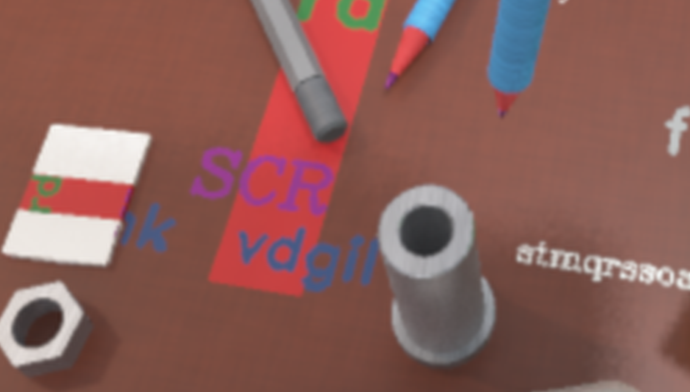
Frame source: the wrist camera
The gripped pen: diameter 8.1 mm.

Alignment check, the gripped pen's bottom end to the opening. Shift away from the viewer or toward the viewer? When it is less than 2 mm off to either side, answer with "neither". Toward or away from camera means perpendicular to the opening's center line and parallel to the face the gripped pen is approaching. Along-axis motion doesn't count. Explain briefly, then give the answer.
Leading end at [501, 115], opening at [426, 229]
Gap along the axis ≈ 11.1 mm
Pushed straight in, it lands at [503, 142]
Its miss has a component of 74.0 px away from the viewer
Scale that way ≈ 4.85 px/mm
Offset = 74.0 / 4.85 = 15.3 mm
Answer: Toward
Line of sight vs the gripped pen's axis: 28 deg
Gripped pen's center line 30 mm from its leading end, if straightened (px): [495, 33]
